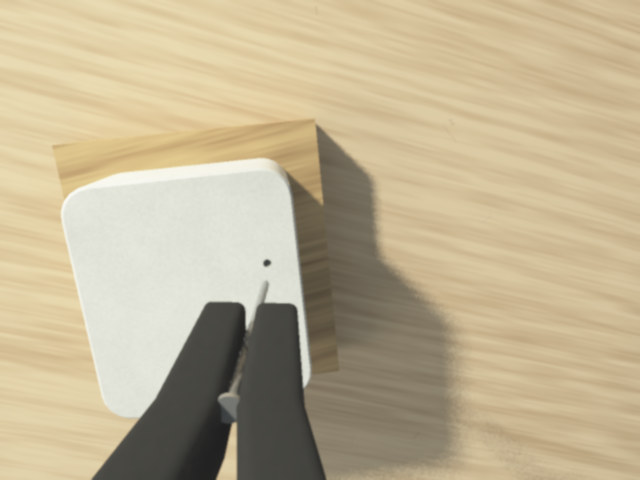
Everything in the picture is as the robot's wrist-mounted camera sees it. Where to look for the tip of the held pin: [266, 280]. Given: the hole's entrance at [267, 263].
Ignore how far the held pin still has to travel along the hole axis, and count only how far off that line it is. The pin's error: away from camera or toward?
Away from the camera.

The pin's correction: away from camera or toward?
Toward the camera.

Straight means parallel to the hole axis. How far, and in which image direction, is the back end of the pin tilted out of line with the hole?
5° to the left

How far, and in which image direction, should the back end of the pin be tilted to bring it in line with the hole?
5° to the right

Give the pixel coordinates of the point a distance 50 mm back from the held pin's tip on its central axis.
[239, 374]

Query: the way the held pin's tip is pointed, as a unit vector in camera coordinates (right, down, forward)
[-0.01, -0.24, 0.97]

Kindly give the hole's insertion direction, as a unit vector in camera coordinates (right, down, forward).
[-0.10, -0.24, 0.97]

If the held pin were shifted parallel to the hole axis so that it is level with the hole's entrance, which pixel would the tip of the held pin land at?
[266, 269]

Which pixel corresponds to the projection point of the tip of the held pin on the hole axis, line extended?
[267, 274]

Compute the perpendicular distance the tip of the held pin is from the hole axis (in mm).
2 mm
